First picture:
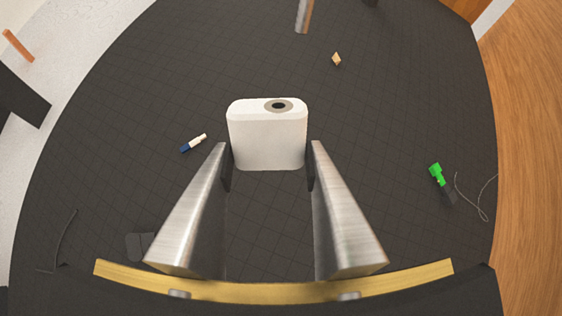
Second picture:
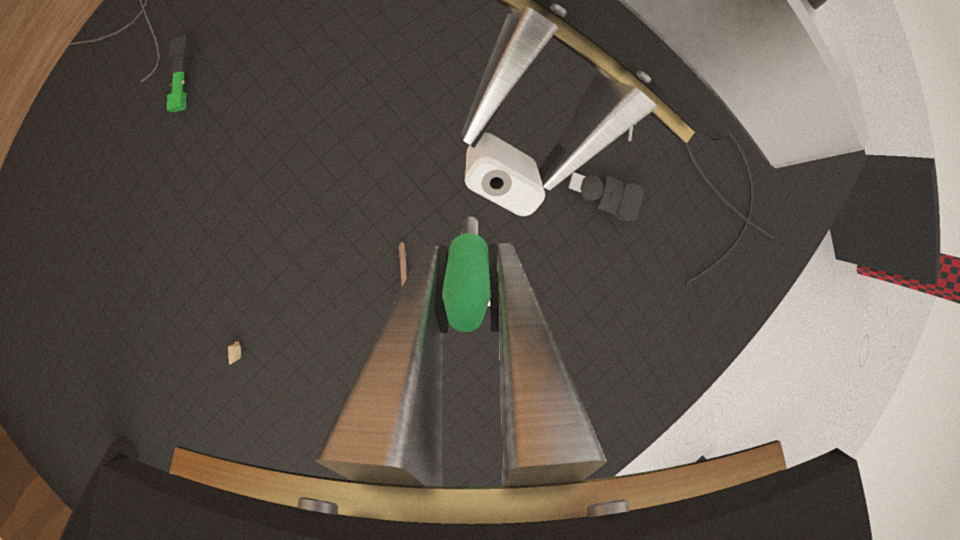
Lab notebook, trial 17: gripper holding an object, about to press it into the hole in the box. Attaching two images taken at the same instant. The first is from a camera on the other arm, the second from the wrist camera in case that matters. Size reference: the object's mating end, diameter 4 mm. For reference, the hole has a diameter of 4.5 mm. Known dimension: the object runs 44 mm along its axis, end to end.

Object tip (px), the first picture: (300, 32)
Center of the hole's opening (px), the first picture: (278, 105)
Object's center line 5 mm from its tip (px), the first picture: (303, 17)
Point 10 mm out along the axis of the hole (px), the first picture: (278, 76)
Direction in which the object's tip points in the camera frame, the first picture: [-0.13, 0.58, 0.80]
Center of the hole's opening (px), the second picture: (496, 183)
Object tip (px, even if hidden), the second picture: (470, 223)
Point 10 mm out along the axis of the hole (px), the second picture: (498, 199)
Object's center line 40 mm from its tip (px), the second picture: (465, 304)
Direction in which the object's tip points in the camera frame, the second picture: [0.00, -0.45, 0.89]
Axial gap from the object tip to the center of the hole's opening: 2.3 cm
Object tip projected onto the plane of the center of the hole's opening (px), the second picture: (471, 182)
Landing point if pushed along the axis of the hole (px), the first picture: (298, 100)
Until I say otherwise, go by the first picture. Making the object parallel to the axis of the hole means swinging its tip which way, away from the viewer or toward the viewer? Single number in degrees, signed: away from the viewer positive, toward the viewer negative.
-12
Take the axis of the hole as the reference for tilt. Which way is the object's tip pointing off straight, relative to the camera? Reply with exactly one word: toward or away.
away
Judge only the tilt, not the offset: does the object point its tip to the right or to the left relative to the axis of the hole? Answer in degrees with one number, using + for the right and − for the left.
-8
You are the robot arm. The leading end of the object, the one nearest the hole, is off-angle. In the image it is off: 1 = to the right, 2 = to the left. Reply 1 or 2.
2
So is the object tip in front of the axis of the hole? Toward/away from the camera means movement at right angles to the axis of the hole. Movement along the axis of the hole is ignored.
No
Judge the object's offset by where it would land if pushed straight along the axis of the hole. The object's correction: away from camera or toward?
Toward the camera.
